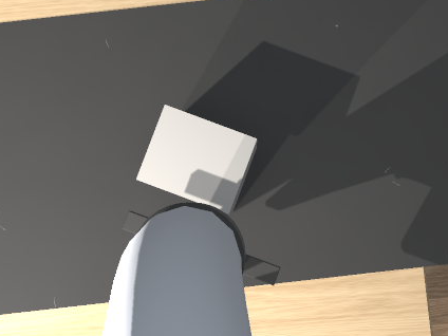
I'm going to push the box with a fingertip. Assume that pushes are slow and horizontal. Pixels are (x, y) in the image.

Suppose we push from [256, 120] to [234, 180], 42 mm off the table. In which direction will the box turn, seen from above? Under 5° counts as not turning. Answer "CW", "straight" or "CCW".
CW
